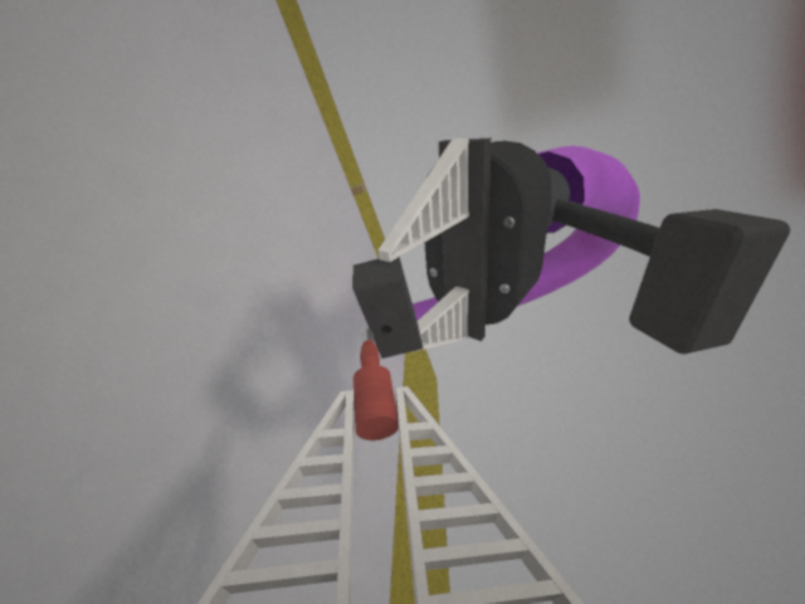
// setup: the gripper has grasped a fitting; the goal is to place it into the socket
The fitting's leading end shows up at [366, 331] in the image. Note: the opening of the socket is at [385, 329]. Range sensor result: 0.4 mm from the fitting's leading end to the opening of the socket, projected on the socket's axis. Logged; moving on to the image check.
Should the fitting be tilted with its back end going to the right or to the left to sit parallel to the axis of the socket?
Left

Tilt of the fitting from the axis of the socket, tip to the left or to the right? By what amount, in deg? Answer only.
3° left

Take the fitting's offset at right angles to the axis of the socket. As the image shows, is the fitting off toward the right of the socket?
No

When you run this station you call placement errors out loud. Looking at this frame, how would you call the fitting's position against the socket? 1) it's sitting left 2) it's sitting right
1
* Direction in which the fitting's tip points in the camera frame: [-0.16, -0.62, 0.77]
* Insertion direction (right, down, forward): [-0.11, -0.62, 0.78]
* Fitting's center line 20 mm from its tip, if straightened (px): [368, 373]
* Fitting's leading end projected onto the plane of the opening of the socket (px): [366, 330]
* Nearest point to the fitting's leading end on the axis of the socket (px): [385, 330]
